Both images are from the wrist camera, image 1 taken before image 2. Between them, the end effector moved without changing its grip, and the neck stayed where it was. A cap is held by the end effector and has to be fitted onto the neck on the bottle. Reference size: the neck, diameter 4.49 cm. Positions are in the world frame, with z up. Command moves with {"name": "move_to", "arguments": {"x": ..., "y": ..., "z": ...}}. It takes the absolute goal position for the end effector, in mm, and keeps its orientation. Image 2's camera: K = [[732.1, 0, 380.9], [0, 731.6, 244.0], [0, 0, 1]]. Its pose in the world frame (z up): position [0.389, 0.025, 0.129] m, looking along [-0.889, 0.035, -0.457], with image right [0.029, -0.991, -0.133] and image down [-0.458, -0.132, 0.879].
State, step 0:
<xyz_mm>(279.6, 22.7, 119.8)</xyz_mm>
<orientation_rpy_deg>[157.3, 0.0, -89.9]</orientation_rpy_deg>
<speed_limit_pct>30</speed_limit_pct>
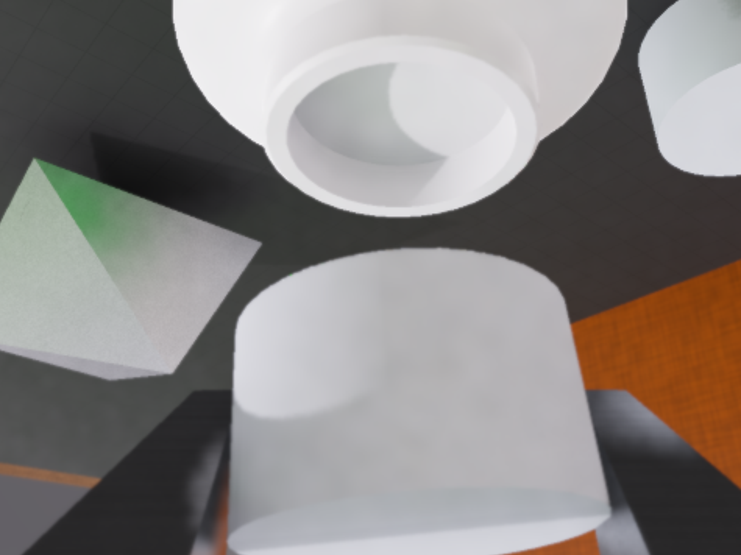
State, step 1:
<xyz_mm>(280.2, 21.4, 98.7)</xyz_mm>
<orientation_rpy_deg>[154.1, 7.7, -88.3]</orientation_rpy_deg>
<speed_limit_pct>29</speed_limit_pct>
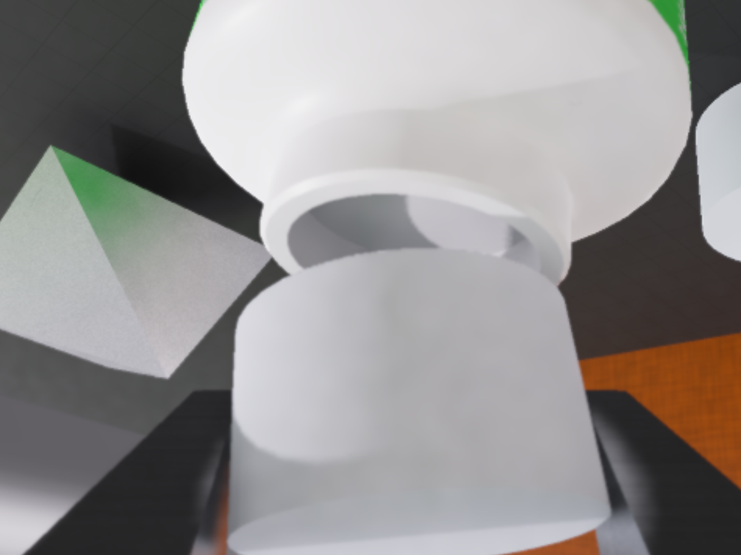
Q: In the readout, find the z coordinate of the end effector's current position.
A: 98.7 mm
